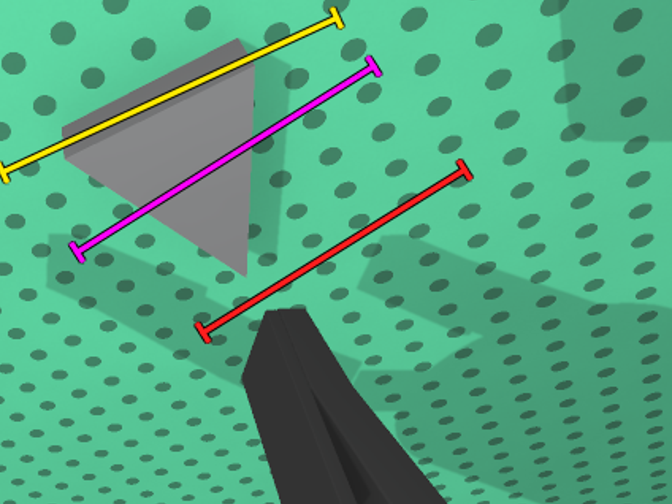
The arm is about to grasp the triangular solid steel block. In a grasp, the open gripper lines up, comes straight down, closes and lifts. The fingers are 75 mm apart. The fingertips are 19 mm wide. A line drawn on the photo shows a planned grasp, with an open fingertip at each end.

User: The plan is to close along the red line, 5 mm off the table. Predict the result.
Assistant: The fingers miss it, and close on air.
